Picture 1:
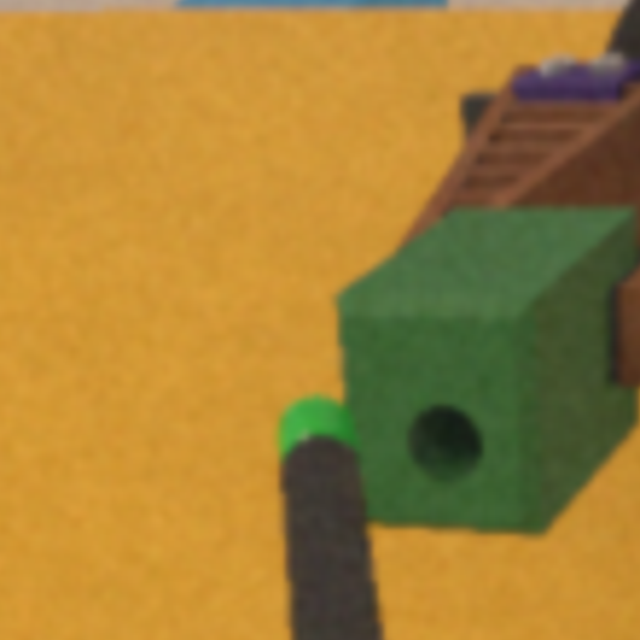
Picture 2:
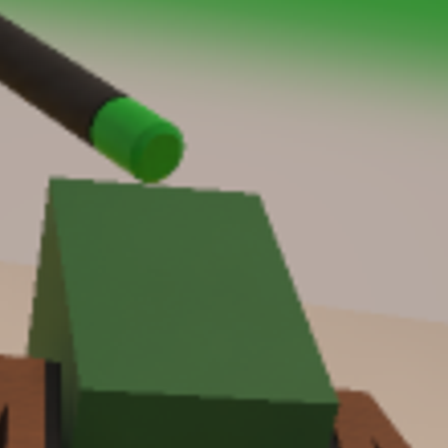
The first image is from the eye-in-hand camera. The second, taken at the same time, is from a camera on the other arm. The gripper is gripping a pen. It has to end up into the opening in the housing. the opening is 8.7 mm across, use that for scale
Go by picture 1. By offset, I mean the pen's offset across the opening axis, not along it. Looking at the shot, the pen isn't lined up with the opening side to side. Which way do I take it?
Right
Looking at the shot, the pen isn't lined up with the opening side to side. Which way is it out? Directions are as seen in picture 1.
Left
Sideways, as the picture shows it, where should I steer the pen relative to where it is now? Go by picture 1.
Further right
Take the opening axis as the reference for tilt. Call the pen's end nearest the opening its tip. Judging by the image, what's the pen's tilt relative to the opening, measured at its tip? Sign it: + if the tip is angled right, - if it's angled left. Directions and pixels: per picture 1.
-25°
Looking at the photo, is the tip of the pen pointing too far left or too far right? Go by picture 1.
It's pointing too far left.
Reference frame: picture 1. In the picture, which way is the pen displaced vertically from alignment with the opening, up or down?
Up
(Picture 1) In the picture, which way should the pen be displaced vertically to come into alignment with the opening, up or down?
Down
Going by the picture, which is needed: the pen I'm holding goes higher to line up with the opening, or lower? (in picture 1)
lower
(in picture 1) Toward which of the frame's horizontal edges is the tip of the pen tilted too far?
Toward the top edge
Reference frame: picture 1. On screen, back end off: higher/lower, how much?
Lower, 3°
